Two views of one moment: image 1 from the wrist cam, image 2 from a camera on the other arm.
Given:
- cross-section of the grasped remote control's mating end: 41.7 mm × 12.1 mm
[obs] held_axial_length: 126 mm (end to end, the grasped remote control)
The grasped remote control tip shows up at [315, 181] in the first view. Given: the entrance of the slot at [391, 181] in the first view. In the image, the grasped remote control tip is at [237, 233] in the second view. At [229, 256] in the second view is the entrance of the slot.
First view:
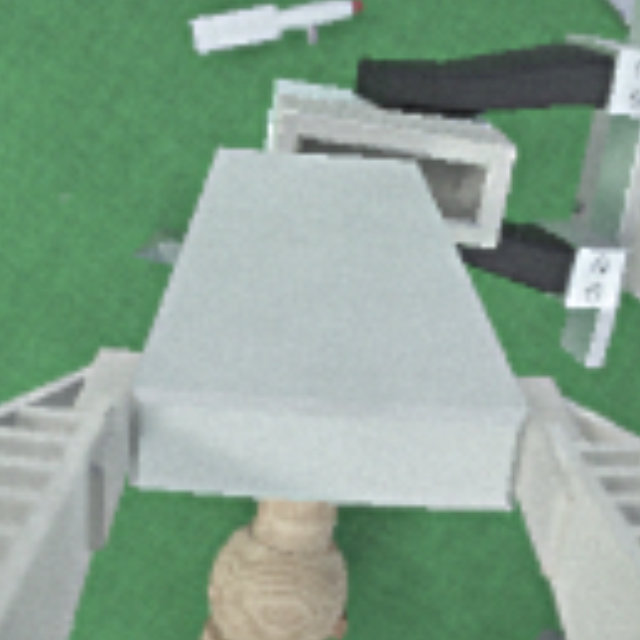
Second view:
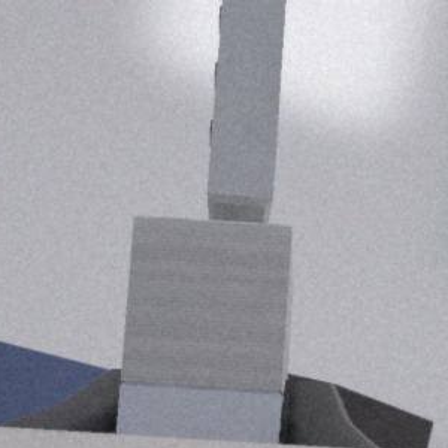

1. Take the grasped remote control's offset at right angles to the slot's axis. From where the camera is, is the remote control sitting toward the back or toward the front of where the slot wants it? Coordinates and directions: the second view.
back

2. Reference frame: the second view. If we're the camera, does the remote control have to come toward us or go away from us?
toward us

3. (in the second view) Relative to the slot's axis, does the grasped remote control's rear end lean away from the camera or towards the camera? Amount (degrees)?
away, 3°

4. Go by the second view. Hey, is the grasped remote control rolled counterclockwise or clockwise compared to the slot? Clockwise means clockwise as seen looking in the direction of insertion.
counterclockwise

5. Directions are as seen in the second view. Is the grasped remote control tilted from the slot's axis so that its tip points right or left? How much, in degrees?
0°

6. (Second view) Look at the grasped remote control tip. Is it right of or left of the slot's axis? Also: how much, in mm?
right, 1.3 mm
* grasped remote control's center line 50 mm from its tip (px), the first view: [318, 249]
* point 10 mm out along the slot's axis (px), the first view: [397, 193]
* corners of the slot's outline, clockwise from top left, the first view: [301, 138], [489, 167], [478, 223], [291, 196]
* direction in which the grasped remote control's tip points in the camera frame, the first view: [0.04, -0.17, 0.98]
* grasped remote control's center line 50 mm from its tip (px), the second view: [253, 12]
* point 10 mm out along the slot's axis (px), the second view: [232, 204]
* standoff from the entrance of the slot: 8.6 mm
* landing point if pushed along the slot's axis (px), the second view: [234, 273]
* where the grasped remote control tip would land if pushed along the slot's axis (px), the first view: [313, 171]
